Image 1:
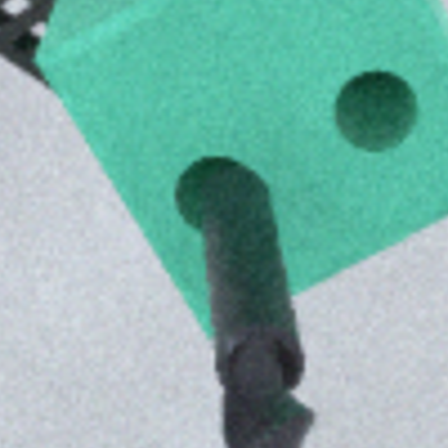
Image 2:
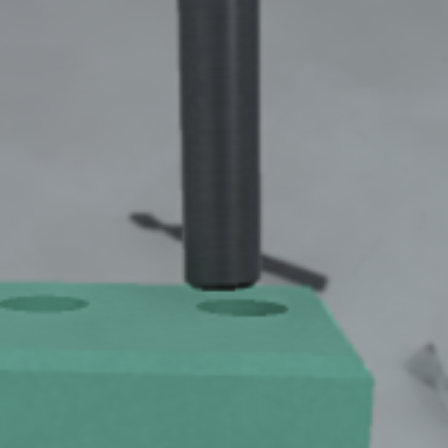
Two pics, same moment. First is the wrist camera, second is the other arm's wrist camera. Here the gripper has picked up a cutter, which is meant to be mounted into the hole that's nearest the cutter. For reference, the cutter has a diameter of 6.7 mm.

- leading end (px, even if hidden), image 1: [234, 197]
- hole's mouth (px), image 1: [216, 195]
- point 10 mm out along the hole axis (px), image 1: [215, 233]
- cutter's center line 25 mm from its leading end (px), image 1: [249, 297]
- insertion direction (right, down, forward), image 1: [-0.03, -0.35, 0.94]
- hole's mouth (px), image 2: [241, 307]
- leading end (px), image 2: [222, 286]
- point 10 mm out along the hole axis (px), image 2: [246, 189]
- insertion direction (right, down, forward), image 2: [-0.01, 0.96, 0.27]
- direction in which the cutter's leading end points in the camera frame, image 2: [0.04, 0.97, 0.25]
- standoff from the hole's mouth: 0.0017 m
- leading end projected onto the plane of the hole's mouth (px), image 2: [221, 306]
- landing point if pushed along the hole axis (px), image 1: [234, 190]
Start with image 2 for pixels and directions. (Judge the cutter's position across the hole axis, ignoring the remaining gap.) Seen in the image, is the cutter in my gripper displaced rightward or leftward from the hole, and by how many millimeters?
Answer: Leftward, 1.7 mm
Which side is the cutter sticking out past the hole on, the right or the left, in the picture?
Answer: left
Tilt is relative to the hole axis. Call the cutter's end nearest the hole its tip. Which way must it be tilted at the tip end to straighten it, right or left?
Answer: left
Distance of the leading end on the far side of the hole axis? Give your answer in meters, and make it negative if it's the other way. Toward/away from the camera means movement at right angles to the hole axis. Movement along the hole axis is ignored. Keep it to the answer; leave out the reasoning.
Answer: 0.0003
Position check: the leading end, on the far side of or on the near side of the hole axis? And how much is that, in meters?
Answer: 0.0003 m to the far side
